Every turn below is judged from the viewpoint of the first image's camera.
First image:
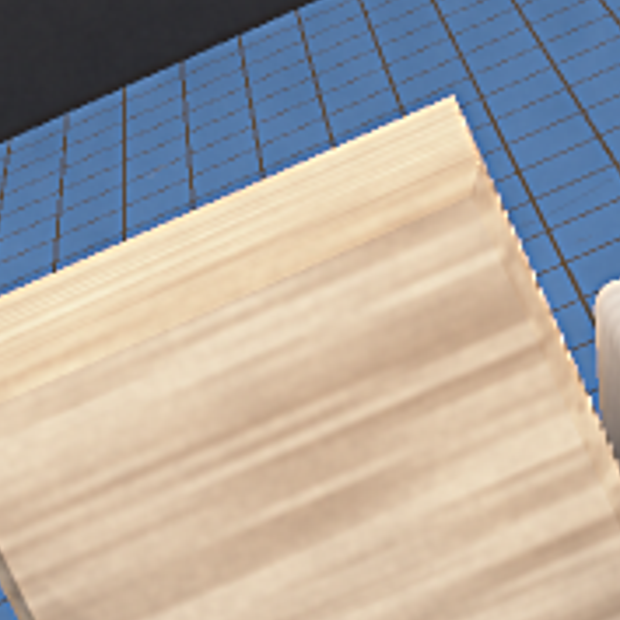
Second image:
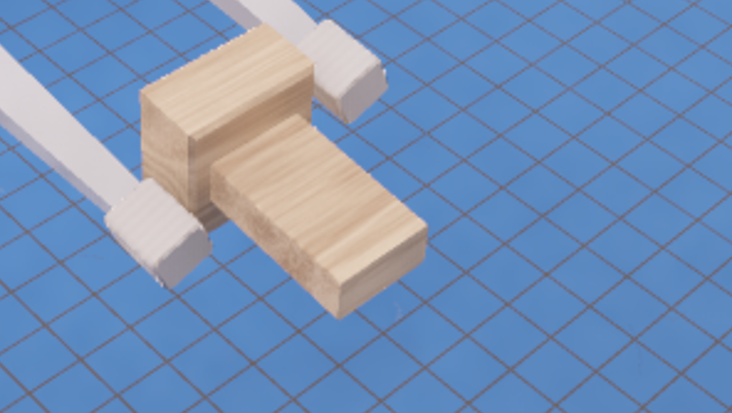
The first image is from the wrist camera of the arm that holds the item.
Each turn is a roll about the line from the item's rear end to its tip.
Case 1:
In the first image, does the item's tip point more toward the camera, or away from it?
Away
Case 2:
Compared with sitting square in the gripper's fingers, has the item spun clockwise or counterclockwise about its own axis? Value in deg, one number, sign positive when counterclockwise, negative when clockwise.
20
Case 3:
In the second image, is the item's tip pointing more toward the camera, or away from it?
Toward
